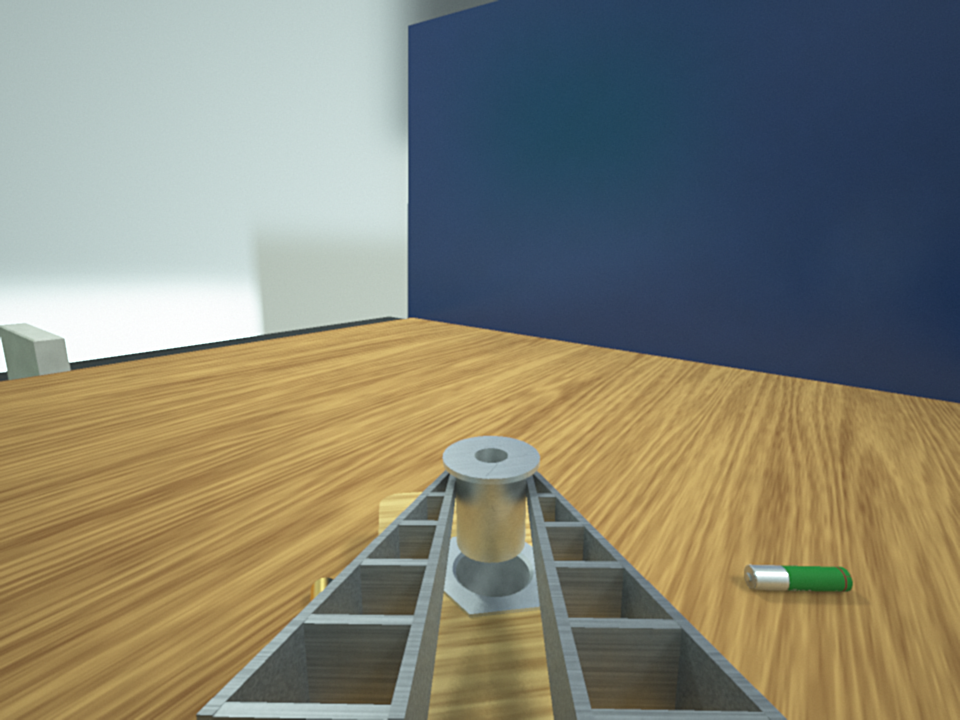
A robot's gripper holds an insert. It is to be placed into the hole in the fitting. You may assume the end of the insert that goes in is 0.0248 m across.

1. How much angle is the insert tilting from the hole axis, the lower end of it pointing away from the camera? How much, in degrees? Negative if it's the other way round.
+0.7
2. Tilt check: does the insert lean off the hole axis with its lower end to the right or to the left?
Right
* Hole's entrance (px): x=492, y=568
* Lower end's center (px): x=490, y=540
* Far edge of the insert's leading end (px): x=491, y=521
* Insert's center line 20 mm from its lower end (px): x=491, y=490
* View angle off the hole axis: 53.1°
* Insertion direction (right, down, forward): [-0.04, 0.97, 0.24]
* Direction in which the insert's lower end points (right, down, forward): [0.00, 0.97, 0.25]
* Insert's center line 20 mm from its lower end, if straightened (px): x=493, y=490
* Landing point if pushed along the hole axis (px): x=489, y=567
